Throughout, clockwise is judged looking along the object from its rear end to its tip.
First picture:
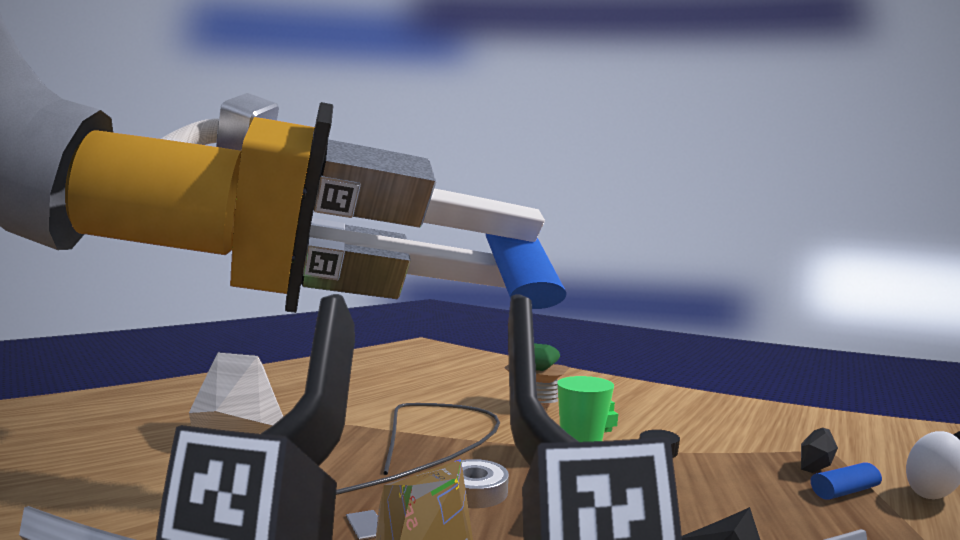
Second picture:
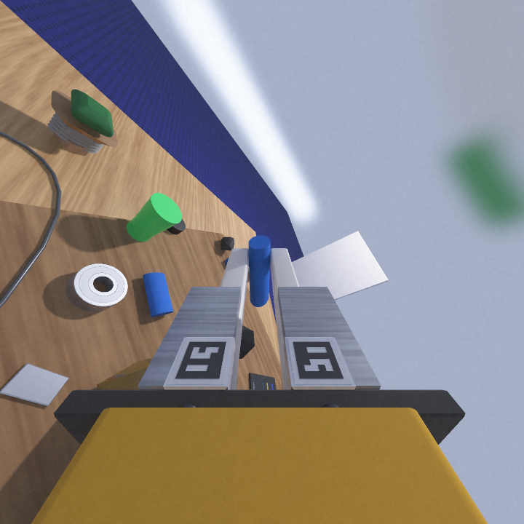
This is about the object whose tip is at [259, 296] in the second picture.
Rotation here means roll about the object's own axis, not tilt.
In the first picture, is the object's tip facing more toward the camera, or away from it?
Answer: toward
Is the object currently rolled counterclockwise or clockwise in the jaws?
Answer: clockwise
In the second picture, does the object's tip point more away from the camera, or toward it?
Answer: away
